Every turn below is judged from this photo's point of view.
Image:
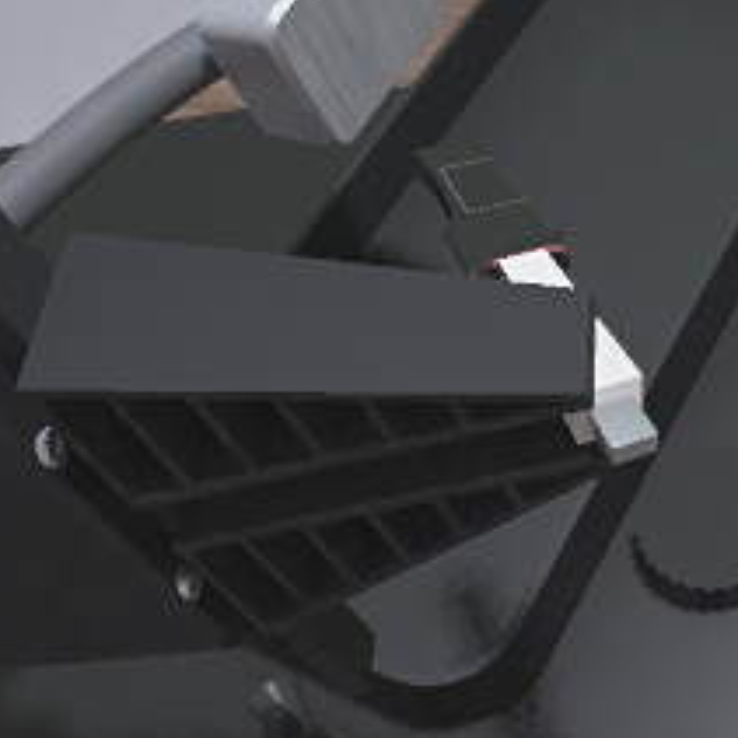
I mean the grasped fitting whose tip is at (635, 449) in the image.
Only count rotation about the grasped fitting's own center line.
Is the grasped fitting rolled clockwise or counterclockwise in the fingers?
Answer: Clockwise
